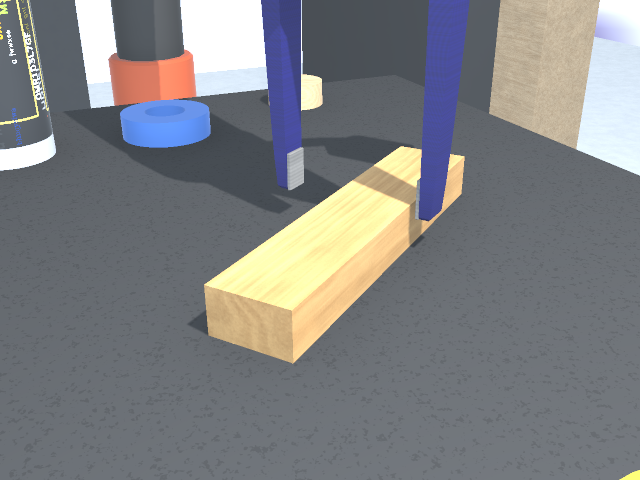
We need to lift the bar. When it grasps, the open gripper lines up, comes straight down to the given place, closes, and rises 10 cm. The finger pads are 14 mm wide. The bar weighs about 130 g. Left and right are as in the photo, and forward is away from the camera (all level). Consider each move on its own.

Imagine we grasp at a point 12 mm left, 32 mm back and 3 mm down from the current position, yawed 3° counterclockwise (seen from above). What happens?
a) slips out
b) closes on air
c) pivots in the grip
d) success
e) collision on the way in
d

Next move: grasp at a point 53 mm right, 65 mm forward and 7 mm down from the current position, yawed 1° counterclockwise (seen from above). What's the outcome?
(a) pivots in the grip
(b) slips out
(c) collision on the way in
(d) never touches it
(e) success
e

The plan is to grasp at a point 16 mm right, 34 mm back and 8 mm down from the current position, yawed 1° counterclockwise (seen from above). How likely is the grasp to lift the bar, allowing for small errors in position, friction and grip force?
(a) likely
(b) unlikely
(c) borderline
c

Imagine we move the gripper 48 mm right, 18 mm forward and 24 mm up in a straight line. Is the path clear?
Yes.

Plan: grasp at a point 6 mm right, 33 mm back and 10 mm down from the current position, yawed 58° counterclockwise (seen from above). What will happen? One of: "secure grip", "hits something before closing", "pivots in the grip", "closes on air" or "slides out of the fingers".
hits something before closing

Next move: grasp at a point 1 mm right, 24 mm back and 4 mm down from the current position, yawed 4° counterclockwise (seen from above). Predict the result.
It's held firmly, and lifts cleanly.
